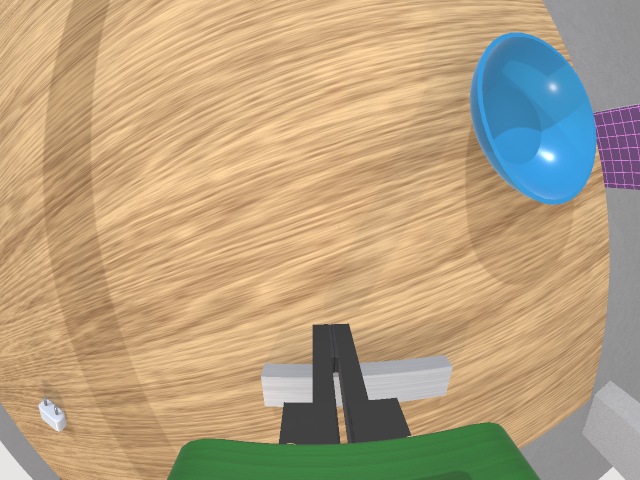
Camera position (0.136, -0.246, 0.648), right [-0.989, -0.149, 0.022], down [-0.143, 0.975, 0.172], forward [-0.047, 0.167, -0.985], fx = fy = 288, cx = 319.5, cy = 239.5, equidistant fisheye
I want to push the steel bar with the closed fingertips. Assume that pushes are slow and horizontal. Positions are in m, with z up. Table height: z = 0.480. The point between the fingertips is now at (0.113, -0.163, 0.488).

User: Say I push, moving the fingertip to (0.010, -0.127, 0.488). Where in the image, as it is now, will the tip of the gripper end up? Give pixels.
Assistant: (457, 380)

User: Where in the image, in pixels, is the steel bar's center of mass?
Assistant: (358, 384)

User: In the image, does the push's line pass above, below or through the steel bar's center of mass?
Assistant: Above it

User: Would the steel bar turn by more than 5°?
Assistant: Yes.
